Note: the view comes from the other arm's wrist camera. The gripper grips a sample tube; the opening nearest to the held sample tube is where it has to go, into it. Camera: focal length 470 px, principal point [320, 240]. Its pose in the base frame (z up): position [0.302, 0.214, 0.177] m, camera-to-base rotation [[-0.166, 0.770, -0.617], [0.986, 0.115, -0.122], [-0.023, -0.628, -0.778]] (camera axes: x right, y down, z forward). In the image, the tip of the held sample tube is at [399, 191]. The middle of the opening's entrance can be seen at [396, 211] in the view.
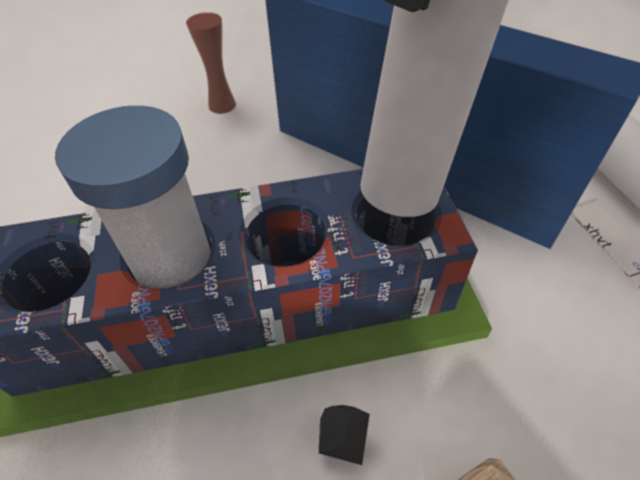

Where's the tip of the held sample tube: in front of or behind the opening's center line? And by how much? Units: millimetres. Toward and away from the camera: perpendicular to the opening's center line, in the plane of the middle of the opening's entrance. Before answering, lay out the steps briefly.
Tip at [399, 191], opening at [396, 211]
Gap along the axis ≈ 10.1 mm
Pushed straight in, it lands at [396, 210]
Its miss has a component of 0.6 px away from the viewer
Scale that way ≈ 1.96 px/mm
Offset = 0.6 / 1.96 = 0.3 mm
=> 0.3 mm behind

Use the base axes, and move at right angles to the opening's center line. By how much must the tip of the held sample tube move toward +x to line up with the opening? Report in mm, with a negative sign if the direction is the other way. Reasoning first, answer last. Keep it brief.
Move to the right ≈ 0.1 mm, along [0.04, 1.00, 0.00]
Move away from the viewer ≈ -0.3 mm, along [-1.00, 0.04, 0.00]
x: 0.1 × 0.04 + -0.3 × -1.0 = 0.3 mm
=> 0.3

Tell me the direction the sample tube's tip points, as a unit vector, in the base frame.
[0.11, -0.09, -0.99]

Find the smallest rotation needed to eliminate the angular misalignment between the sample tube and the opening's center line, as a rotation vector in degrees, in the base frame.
[5, 6, 0]

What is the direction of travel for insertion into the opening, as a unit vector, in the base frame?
[0.00, 0.00, -1.00]

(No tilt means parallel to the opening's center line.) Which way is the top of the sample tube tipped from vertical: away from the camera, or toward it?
away

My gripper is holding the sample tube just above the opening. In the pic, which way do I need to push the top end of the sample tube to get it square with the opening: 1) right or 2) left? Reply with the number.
2
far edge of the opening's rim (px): [400, 184]
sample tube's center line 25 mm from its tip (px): [415, 132]
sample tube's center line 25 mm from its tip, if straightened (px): [407, 136]
